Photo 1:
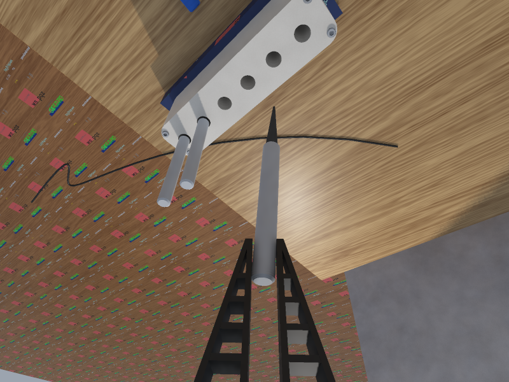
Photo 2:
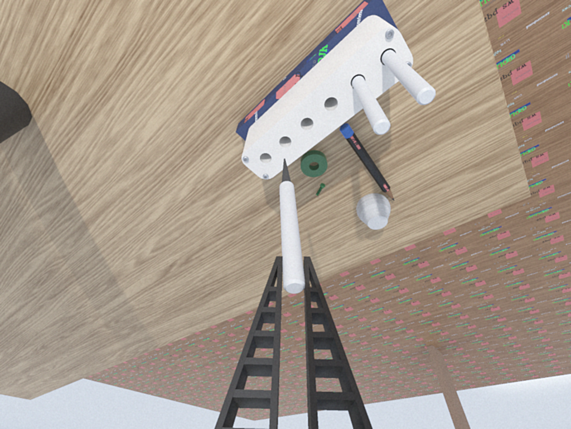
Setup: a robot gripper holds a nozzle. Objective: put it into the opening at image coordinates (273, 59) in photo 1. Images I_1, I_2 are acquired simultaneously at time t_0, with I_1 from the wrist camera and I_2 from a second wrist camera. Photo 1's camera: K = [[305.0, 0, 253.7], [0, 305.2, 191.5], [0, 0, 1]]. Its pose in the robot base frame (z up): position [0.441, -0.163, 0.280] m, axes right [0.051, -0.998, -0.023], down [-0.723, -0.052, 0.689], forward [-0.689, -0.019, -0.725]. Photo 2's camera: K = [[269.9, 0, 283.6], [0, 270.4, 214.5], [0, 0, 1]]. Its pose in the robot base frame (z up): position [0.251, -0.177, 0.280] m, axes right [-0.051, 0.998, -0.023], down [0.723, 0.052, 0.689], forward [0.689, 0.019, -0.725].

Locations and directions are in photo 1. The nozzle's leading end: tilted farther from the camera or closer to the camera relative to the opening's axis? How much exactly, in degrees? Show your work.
Leading end at [274, 107]
50 mm back along its center line: [270, 166]
If it were straight, that would be at [276, 159]
The difference has a component of 6.9 px farther from the camera
At about 1.66 px/mm, that's 6.9 / 1.66 = 4.2 mm
Its back end leans asin(4.2 / 50) = 5° that way, so its leading end points closer to the camera
Answer: 5° closer
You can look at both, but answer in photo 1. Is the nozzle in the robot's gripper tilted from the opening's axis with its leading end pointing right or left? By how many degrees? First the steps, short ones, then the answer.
Leading end at [274, 107]
50 mm back along its center line: [270, 166]
If it were straight, that would be at [276, 159]
The difference has a component of 6.9 px left
At about 2.1 px/mm, that's 6.9 / 2.1 = 3.3 mm
Its back end leans asin(3.3 / 50) = 4° that way, so its leading end points right
Answer: 4° right
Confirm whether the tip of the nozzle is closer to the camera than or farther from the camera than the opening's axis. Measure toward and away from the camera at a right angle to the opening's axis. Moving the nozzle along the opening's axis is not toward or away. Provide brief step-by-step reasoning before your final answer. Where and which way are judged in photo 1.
Photo 1: leading end at [274, 107], opening at [273, 59]
Photo 2: leading end at [284, 159], opening at [285, 141]
Let g be the gap along the axis, d the offset away from photo 1's camera, and s the offset to the right in photo 1
s ≈ -1.4 mm
In photo 1 it looks 25.8 mm out along the axis: 0.35 g + 0.94 d + 0.01 s = 25.8
In photo 2 it looks 11.7 mm out along the axis: 0.48 g - 0.87 d + 0.12 s = 11.7
Solving: g = 44.5 mm, d = 10.9 mm
Answer: Farther
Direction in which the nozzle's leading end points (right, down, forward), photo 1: [0.08, -0.75, 0.66]
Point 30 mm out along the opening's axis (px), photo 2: [284, 161]
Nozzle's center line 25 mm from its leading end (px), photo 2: [285, 177]
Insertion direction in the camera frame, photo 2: [0.02, -0.69, 0.72]
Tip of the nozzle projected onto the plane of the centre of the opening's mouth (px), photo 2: [285, 129]
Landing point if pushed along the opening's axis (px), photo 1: [272, 75]
